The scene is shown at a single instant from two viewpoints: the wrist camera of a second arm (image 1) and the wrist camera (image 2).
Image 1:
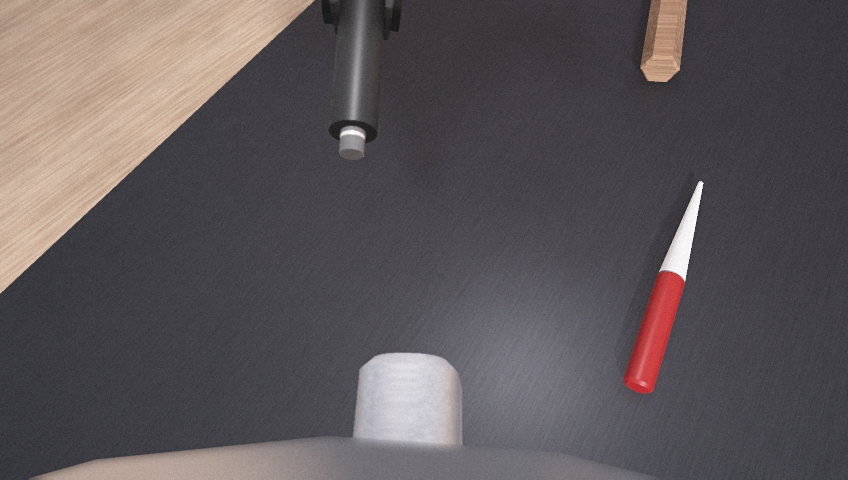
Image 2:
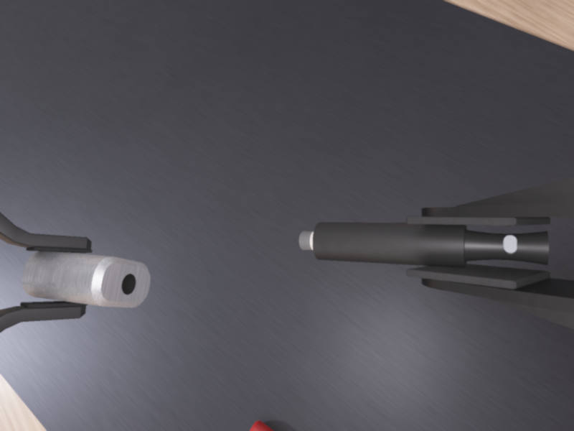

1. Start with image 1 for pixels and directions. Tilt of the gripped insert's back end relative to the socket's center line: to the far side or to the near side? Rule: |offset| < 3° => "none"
near side
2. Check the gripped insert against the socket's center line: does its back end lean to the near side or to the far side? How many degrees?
9.1° to the near side
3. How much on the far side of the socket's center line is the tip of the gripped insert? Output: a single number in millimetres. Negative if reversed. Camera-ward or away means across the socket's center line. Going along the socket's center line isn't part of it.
14.5
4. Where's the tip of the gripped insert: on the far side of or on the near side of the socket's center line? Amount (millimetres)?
14.5 mm to the far side
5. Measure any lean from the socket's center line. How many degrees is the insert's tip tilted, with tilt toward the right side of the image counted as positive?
2.0°
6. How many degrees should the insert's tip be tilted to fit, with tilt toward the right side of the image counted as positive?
-2.0°
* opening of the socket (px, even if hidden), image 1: (416, 372)
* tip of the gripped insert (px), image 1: (351, 154)
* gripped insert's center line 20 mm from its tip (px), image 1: (357, 80)
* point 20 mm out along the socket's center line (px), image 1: (421, 260)
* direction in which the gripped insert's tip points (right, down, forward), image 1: [-0.03, 0.95, -0.31]
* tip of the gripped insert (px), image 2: (302, 240)
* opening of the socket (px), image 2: (128, 284)
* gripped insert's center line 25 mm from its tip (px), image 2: (383, 243)
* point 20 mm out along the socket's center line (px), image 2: (184, 290)
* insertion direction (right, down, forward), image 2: [-0.95, -0.04, 0.32]
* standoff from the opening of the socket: 52.0 mm
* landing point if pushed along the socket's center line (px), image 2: (159, 231)
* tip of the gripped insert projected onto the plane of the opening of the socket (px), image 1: (321, 383)
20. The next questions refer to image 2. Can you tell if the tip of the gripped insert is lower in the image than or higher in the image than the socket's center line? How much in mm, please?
17.9 mm higher
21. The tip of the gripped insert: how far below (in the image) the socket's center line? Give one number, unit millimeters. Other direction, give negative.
-17.9
